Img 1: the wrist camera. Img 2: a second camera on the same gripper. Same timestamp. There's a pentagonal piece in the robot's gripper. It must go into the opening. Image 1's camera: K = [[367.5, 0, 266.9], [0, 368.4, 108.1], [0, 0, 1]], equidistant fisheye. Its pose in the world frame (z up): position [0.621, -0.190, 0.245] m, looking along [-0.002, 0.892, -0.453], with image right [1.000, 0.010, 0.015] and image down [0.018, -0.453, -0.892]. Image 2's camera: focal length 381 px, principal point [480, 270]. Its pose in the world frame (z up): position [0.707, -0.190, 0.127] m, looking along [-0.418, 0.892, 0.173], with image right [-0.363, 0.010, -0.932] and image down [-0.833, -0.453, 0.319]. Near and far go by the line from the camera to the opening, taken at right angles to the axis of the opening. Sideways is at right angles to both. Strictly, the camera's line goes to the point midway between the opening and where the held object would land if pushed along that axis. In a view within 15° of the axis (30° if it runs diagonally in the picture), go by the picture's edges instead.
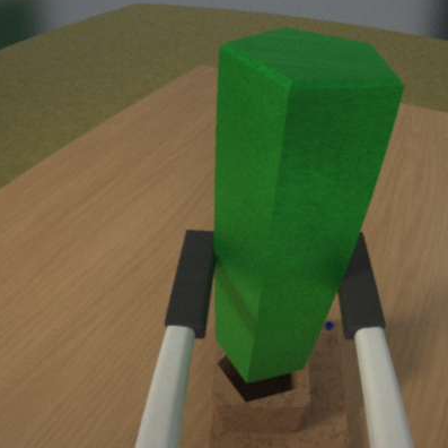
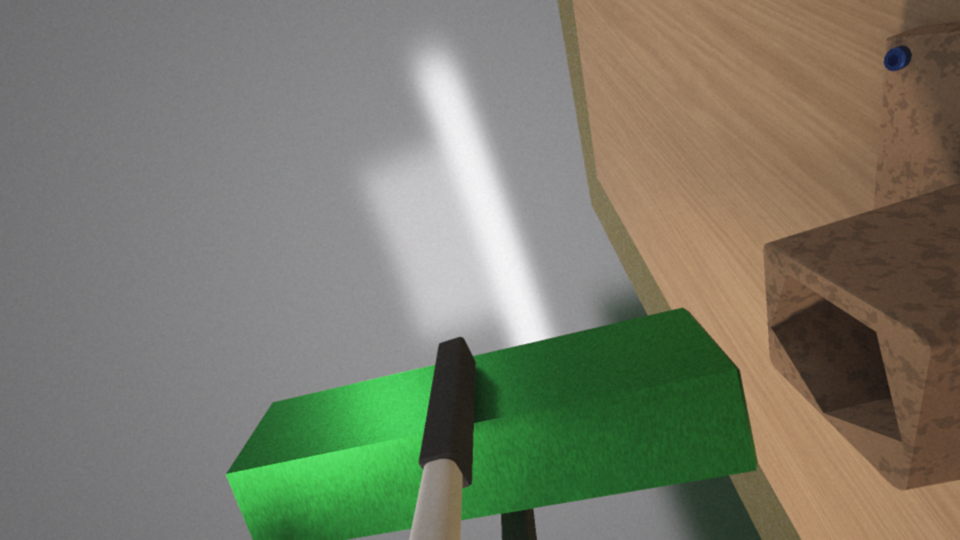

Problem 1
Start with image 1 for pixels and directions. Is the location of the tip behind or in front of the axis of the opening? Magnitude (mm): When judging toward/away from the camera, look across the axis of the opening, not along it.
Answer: In front, 1.0 mm
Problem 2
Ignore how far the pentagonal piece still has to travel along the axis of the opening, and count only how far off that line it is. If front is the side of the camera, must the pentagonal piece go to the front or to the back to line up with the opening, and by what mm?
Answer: To the back, 1.0 mm.
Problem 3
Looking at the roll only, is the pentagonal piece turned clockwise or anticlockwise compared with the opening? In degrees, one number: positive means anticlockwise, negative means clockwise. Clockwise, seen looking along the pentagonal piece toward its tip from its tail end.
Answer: 0
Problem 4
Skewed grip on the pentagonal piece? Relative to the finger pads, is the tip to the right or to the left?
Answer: Left
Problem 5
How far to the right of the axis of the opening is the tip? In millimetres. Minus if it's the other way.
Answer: 0.9
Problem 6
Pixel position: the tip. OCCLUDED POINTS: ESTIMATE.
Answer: [263, 344]
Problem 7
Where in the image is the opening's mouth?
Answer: [261, 365]
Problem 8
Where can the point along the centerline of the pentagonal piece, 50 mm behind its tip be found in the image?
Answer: [276, 277]
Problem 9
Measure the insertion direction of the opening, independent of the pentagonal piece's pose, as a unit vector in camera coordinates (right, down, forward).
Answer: [-0.02, 0.89, 0.45]
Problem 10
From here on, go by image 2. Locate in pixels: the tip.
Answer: [713, 384]
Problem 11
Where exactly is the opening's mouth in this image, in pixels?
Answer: [824, 354]
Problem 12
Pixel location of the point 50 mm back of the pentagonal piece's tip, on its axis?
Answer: [520, 423]
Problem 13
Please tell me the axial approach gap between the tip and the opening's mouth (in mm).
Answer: 26.5 mm
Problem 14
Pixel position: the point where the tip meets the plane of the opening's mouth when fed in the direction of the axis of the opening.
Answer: [827, 354]
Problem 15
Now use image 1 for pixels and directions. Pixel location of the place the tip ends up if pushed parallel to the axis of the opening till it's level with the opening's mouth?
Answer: [263, 367]
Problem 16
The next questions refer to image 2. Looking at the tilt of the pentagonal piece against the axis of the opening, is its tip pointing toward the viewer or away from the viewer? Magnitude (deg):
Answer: Away, 3°
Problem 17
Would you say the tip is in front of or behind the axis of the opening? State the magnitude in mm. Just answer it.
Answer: In front, 1.3 mm
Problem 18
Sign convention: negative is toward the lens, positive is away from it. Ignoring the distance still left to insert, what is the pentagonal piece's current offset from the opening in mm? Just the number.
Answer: -1.3
